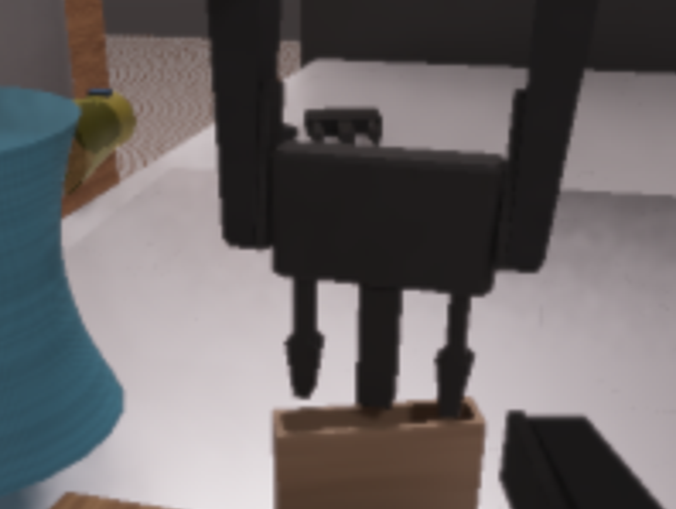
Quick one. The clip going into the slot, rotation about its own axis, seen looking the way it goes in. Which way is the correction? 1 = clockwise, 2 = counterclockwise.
2
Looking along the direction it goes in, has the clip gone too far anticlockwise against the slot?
No
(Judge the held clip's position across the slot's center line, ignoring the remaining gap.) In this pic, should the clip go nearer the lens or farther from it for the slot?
Nearer
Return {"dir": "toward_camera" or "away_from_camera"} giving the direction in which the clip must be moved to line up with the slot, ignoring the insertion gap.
{"dir": "toward_camera"}
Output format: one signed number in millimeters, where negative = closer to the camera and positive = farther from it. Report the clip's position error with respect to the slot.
3.0
